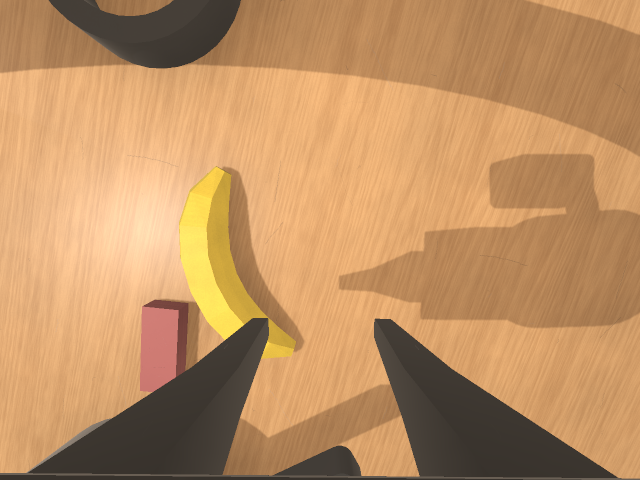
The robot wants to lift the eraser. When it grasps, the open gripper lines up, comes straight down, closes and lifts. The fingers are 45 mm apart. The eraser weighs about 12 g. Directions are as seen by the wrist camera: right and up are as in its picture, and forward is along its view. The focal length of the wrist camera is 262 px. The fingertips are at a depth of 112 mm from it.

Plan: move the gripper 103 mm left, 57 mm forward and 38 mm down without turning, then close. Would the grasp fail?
No.

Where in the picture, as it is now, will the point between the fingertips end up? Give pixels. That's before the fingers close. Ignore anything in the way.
(161, 357)

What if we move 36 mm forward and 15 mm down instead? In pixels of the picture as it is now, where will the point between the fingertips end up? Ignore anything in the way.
(321, 332)

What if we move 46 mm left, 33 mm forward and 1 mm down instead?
(238, 308)

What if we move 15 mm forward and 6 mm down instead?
(321, 330)

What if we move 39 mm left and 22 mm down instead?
(229, 379)
